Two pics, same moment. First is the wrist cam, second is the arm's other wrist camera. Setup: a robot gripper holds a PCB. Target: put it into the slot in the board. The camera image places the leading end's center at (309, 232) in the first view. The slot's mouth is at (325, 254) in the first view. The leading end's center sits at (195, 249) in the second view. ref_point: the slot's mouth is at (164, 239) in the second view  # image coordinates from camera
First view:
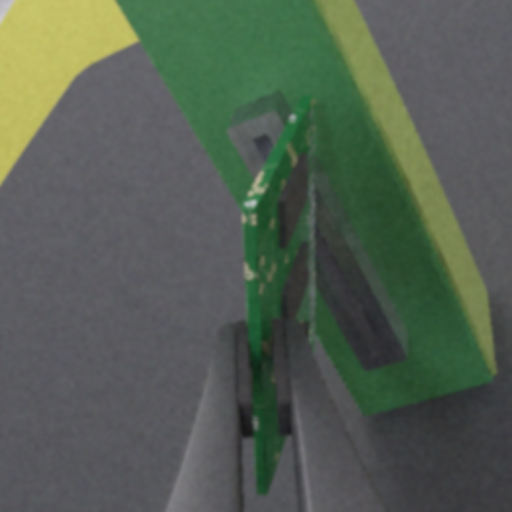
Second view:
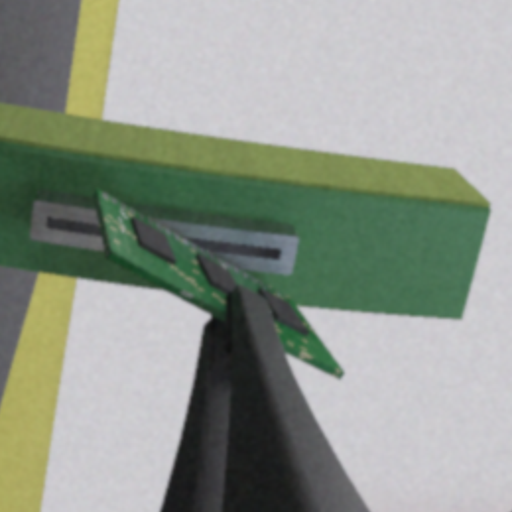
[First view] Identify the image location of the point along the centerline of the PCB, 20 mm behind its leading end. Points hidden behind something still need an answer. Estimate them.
(281, 304)
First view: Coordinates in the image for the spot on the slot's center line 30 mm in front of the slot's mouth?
(310, 384)
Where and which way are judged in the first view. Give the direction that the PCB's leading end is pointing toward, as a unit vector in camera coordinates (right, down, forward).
[0.24, -0.53, 0.81]
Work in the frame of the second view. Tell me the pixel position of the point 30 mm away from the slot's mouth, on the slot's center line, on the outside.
(166, 308)
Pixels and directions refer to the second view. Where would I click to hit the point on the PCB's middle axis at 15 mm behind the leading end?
(209, 276)
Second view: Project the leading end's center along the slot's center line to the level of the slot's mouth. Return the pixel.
(194, 245)
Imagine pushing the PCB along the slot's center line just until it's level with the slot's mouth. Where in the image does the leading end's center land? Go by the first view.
(310, 224)
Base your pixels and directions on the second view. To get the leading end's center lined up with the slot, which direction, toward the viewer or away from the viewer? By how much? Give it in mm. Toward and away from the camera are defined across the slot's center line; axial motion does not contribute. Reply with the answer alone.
Toward, 1.5 mm
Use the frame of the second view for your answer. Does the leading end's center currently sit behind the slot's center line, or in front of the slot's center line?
Behind
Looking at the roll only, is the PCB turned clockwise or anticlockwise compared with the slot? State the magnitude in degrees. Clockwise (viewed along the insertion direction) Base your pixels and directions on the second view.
Clockwise, 24.3°
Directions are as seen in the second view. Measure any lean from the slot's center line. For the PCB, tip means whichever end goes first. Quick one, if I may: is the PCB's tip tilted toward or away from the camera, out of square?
Away
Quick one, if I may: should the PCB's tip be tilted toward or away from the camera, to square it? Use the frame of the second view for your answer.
Toward
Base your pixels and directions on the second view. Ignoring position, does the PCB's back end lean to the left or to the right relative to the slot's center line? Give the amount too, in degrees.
Right, 7.5°
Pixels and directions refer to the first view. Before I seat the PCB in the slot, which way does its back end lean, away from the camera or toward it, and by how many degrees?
Toward the camera, by 3.7 degrees.
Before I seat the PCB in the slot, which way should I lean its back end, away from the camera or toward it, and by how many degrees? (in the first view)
Away from the camera, by 3.7 degrees.
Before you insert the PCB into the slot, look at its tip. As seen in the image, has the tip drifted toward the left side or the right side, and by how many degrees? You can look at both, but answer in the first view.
The right side, 7.0 degrees
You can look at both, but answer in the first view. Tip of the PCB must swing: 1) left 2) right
1
